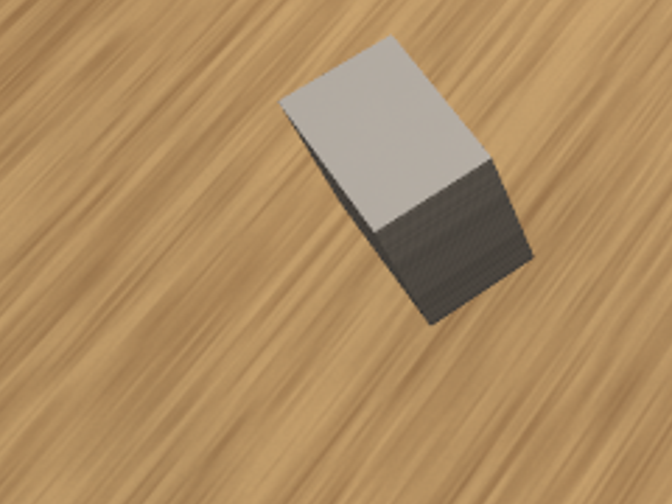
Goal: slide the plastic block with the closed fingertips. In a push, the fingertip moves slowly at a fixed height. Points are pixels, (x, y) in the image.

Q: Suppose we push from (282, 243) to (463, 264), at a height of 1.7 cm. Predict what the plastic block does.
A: It slides, and turns counterclockwise by about 35° (seen from above).
